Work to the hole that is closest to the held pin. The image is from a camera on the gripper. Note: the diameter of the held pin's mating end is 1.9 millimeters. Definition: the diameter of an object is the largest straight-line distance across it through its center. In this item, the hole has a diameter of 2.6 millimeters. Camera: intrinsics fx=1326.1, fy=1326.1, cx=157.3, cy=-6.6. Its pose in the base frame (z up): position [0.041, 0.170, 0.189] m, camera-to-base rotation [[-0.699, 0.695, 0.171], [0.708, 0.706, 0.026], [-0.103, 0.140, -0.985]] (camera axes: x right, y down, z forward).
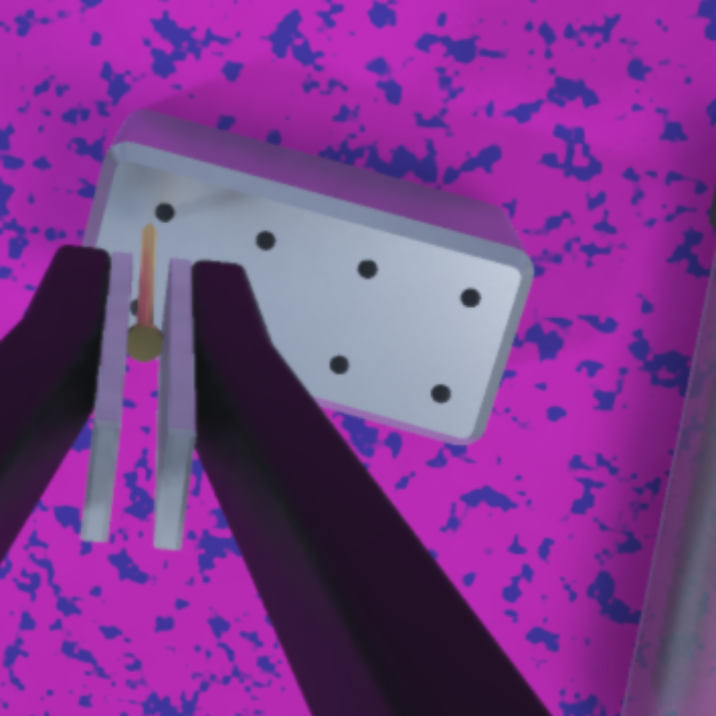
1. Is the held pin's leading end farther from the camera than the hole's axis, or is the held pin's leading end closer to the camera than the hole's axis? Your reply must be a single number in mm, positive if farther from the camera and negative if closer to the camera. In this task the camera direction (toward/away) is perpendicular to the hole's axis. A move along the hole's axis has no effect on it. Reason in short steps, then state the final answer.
Tip at (149, 223), hole at (164, 212)
Gap along the axis ≈ 1.5 mm
Pushed straight in, it lands at (151, 219)
Its miss has a component of 11.6 px farther from the camera
Scale that way ≈ 7.31 px/mm
Offset = 11.6 / 7.31 = 1.6 mm
=> 1.6
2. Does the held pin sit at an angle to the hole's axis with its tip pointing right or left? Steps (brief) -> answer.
Tip at (149, 223)
30 mm back along its center line: (144, 329)
If it were straight, that would be at (119, 309)
The difference has a component of 29.8 px right
At about 9.26 px/mm, that's 29.8 / 9.26 = 3.2 mm
Its back end leans asin(3.2 / 30) = 6° that way, so its tip points left
=> left
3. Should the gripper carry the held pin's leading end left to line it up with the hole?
no
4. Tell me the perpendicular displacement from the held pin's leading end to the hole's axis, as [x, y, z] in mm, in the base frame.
[-2.0, 0.5, 0.0]
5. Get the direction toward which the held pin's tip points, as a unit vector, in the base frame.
[0.01, -0.11, -0.99]
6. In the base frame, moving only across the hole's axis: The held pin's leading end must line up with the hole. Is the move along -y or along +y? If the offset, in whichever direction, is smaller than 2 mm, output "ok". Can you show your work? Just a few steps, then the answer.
Move right ≈ 1.4 mm, along [-0.45, 0.89, 0.00]
Move farther from the camera ≈ -1.6 mm, along [0.89, 0.45, 0.00]
y: 1.4 × 0.89 + -1.6 × 0.45 = 0.5 mm
=> ok
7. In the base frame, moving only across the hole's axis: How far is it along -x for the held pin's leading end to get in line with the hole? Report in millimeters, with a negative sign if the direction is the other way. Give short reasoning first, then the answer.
Move right ≈ 1.4 mm, along [-0.45, 0.89, 0.00]
Move farther from the camera ≈ -1.6 mm, along [0.89, 0.45, 0.00]
x: 1.4 × -0.45 + -1.6 × 0.89 = -2.1 mm
=> 2.1
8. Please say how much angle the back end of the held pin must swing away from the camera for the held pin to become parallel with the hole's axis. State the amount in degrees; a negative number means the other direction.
-2
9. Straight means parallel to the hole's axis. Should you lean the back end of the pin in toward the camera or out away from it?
toward
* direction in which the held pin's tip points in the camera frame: [0.01, -0.21, 0.98]
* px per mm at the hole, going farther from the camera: 7.3
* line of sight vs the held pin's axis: 22 degrees
